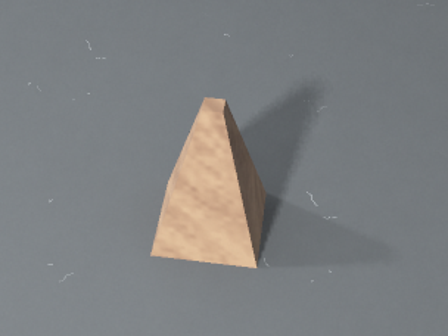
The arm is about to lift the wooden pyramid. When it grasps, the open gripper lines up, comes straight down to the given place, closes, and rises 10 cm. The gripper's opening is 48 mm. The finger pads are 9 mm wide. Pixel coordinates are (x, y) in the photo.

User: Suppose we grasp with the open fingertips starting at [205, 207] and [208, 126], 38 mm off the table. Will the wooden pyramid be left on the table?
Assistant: No.
